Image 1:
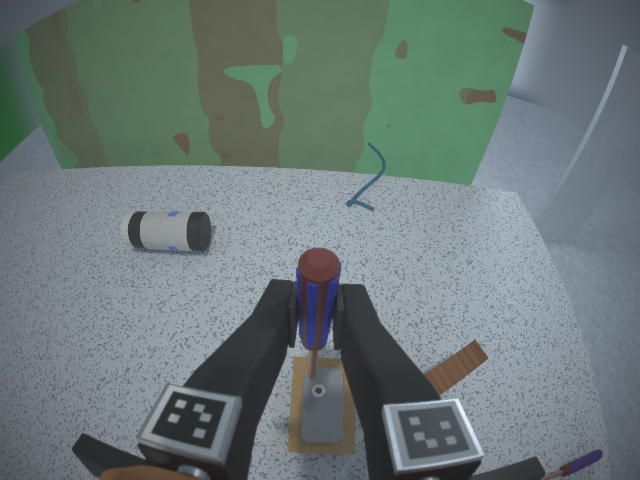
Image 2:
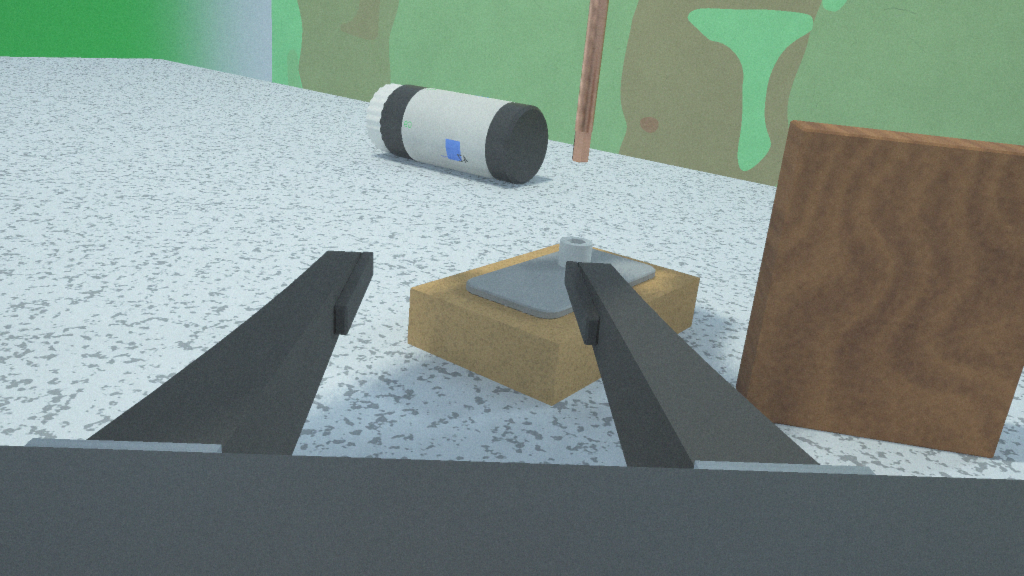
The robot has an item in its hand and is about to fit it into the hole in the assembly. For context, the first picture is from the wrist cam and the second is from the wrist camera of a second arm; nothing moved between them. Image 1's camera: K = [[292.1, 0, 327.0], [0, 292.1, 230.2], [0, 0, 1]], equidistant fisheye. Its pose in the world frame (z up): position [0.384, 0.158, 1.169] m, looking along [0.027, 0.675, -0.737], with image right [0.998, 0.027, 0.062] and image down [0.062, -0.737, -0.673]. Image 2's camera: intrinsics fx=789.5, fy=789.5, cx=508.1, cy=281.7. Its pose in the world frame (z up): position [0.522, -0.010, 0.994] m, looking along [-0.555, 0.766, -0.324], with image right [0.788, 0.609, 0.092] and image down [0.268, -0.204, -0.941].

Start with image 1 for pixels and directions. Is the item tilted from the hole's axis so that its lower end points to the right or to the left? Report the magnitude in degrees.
0°
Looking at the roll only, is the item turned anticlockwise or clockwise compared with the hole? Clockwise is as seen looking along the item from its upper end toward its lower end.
Clockwise
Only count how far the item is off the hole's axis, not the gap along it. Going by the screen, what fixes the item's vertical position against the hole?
Bring it lower
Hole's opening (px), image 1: [318, 390]
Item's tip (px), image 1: [311, 376]
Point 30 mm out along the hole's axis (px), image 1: [320, 382]
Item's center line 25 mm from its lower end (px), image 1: [312, 367]
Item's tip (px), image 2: [579, 161]
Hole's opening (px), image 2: [576, 241]
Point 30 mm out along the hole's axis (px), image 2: [587, 151]
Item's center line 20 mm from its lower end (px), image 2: [587, 99]
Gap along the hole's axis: 25 mm
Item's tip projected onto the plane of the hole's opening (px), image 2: [570, 234]
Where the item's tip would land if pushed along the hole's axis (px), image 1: [311, 383]
